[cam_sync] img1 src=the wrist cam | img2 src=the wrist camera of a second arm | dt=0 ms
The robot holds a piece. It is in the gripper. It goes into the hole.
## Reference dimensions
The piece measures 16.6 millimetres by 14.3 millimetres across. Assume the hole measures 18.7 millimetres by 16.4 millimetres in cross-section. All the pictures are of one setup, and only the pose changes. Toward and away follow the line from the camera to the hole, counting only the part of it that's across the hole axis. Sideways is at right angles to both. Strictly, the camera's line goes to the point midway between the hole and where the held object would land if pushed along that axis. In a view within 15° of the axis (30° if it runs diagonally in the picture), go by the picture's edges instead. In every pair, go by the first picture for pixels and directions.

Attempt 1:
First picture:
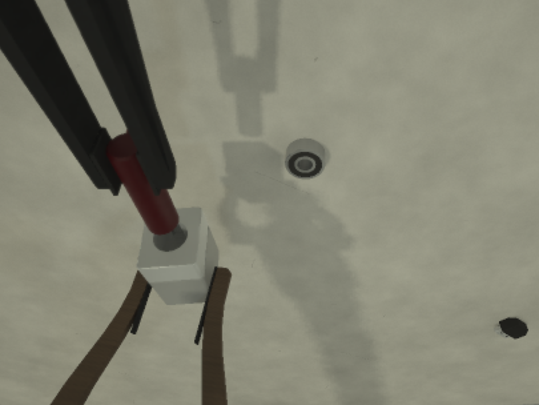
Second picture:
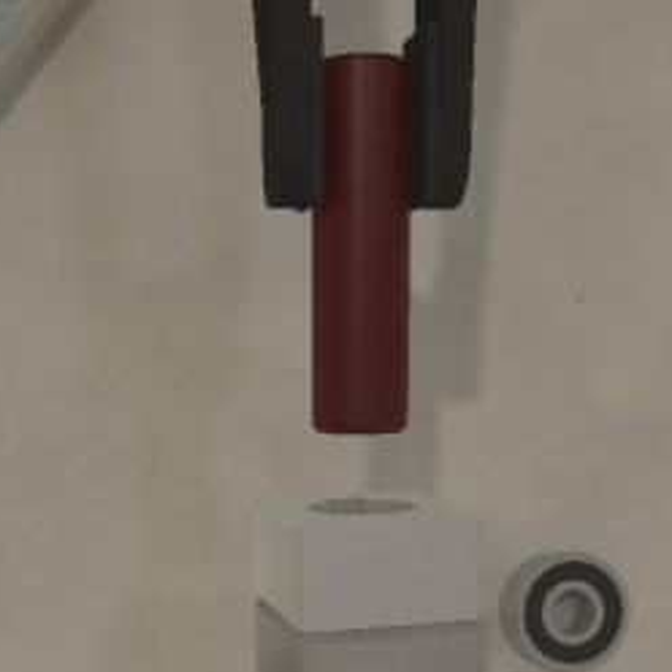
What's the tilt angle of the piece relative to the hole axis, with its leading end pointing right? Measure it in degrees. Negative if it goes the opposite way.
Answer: -1.8
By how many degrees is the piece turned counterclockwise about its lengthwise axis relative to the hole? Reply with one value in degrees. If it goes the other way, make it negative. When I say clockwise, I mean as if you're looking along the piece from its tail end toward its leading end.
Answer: -2.1
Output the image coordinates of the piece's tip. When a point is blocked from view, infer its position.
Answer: [163, 222]

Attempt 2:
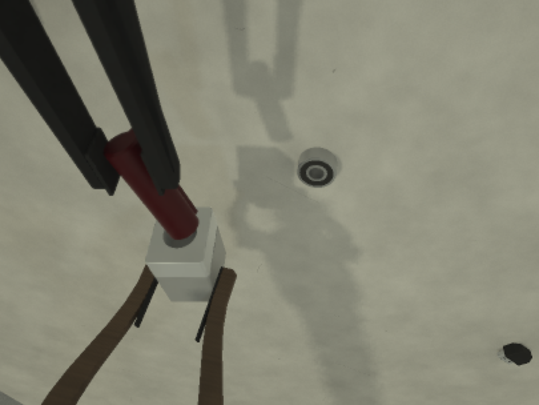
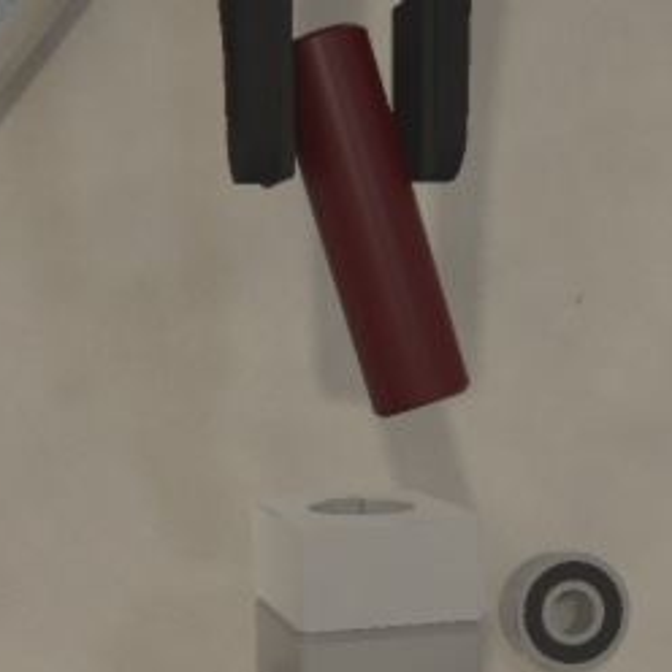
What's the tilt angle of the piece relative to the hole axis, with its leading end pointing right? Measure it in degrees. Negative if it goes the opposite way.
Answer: 9.9
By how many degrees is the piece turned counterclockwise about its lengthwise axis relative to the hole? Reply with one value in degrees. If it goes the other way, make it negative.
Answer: -20.1
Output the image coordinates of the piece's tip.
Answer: [185, 228]

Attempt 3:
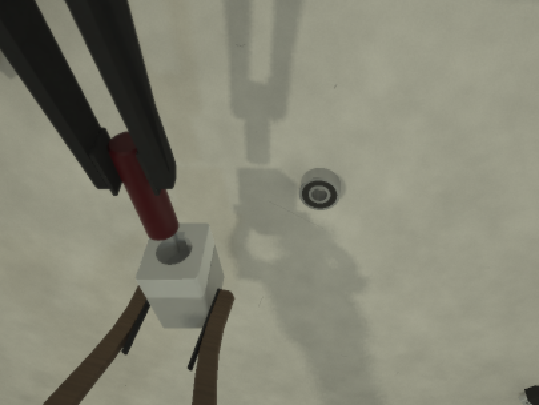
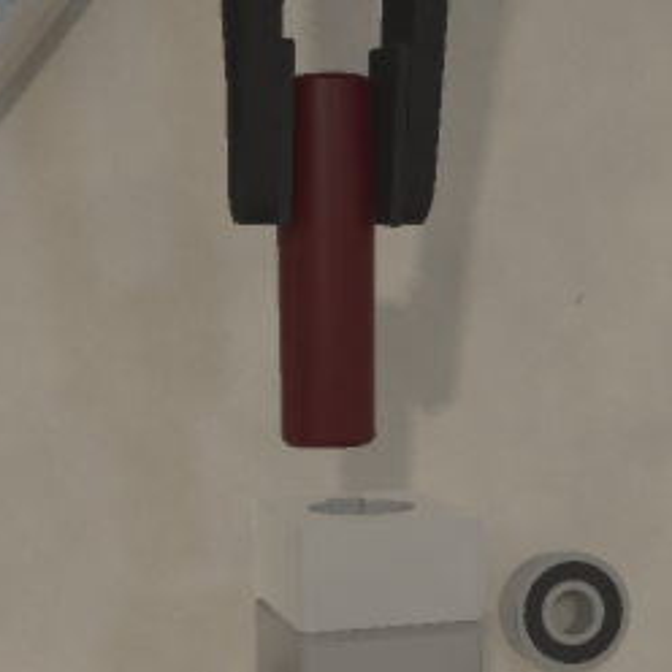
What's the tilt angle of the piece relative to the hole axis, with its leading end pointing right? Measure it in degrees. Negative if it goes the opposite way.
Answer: 0.0
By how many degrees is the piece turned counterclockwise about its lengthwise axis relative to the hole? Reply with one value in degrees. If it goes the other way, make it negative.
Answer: -2.3
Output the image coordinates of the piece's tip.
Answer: [163, 229]

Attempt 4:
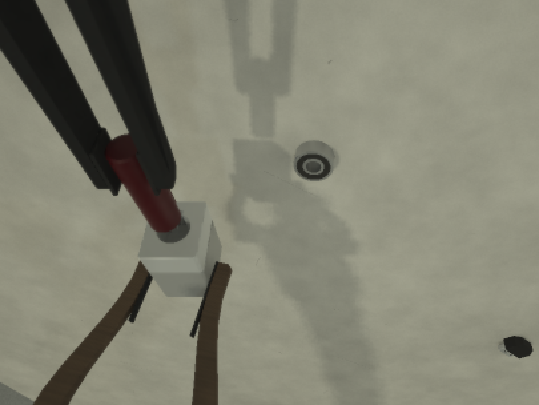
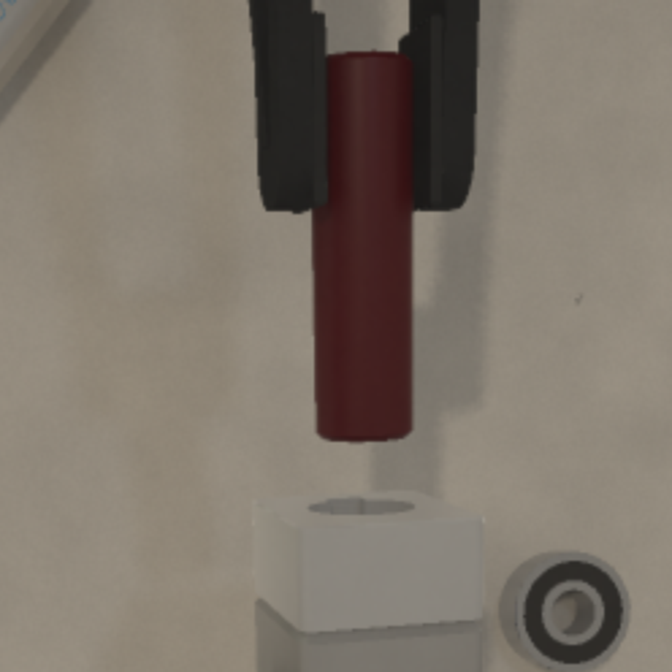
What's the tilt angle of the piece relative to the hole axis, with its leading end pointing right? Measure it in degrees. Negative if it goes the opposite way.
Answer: 1.3
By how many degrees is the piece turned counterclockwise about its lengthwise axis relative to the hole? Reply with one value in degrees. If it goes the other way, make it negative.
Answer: -9.1
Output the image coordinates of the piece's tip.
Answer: [166, 220]
